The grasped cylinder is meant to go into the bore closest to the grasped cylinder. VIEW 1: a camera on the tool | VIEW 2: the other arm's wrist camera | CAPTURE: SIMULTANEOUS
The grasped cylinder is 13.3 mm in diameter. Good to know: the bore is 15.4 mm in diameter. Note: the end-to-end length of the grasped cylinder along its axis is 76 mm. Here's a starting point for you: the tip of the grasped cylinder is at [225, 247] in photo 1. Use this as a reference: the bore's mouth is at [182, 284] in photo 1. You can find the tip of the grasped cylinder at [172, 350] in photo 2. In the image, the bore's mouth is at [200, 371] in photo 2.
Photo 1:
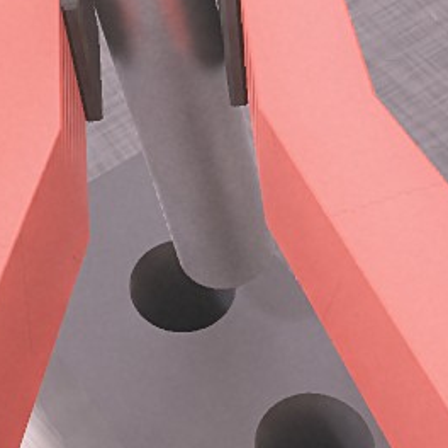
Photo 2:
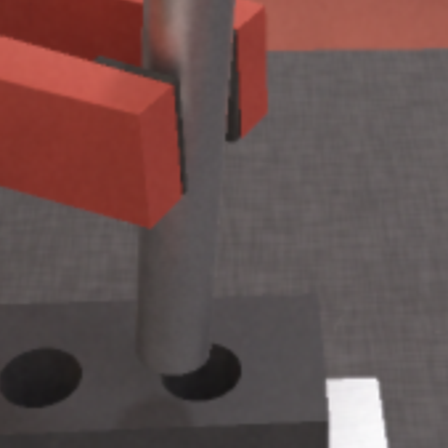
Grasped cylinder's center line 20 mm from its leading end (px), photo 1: [199, 155]
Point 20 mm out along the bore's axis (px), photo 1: [173, 203]
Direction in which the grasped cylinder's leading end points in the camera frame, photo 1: [0.27, 0.70, 0.66]
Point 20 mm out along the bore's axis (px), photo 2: [194, 291]
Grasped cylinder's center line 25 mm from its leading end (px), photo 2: [178, 234]
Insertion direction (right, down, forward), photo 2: [-0.02, 0.74, 0.68]
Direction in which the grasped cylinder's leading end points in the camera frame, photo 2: [-0.12, 0.79, 0.60]
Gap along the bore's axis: 1.1 cm
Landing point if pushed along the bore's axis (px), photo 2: [176, 391]
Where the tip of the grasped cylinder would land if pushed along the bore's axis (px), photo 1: [228, 289]

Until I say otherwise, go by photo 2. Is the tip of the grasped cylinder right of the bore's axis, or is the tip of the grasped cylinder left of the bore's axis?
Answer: Left

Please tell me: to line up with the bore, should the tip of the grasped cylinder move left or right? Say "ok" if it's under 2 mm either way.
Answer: Right

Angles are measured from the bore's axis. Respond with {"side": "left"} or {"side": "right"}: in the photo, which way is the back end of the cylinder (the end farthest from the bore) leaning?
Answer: {"side": "right"}

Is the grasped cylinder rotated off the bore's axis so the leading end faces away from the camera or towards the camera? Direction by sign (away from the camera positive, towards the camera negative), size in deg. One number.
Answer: -4

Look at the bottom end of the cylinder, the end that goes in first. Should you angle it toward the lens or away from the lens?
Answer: away

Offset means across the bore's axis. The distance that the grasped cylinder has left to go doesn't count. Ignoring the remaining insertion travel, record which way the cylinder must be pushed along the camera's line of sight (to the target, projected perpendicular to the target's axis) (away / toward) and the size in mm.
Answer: Away, 5 mm

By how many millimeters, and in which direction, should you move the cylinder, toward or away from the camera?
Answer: 5 mm away from the camera

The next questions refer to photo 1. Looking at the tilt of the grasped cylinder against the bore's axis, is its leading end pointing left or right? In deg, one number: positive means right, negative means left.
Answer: 7
